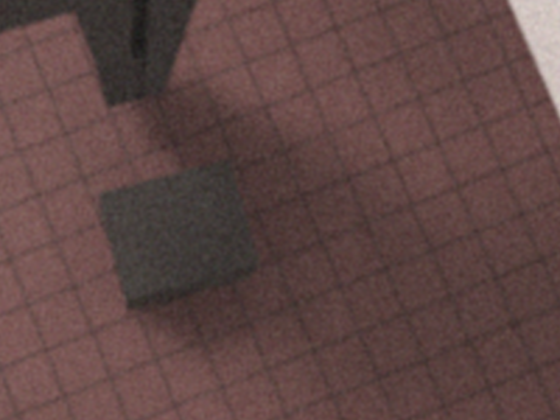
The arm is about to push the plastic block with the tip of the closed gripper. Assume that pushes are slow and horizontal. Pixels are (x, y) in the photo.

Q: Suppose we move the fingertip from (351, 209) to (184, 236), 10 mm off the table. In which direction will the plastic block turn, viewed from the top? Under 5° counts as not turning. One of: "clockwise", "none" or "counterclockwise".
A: none

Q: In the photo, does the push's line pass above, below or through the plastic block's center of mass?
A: Through it

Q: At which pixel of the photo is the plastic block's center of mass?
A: (177, 237)
